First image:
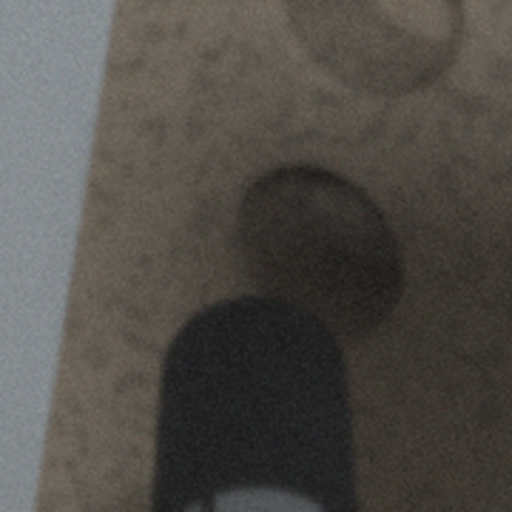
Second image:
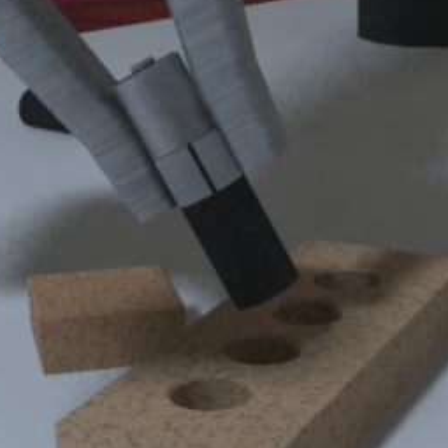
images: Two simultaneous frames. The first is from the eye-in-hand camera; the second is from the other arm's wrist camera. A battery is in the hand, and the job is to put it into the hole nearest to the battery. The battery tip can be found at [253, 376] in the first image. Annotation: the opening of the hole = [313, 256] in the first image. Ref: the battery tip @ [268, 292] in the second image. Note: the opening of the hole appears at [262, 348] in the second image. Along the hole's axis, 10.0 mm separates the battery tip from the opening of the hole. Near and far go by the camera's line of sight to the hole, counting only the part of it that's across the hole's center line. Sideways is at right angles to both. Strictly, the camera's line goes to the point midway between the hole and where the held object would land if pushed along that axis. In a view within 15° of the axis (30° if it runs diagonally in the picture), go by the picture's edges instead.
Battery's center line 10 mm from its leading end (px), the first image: [254, 456]
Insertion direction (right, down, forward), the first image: [0.47, -0.23, 0.85]
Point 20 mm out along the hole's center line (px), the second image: [262, 253]
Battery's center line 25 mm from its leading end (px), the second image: [207, 182]
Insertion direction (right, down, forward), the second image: [-0.01, 0.93, 0.37]
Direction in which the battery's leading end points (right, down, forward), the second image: [0.46, 0.85, 0.23]
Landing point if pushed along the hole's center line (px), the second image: [268, 339]
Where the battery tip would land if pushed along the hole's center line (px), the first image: [313, 313]
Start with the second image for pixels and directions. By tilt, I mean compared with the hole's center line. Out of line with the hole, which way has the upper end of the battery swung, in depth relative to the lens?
Away from the lens
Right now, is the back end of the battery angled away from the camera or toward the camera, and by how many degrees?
Away from the camera, 8 degrees
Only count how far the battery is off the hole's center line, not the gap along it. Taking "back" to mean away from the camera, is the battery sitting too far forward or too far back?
too far back
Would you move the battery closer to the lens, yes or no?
Yes
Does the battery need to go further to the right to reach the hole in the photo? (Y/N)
N
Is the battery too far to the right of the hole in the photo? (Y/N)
Y
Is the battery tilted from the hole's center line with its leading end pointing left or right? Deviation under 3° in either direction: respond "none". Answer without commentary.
Right
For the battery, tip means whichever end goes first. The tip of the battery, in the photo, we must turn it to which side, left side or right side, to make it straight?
left
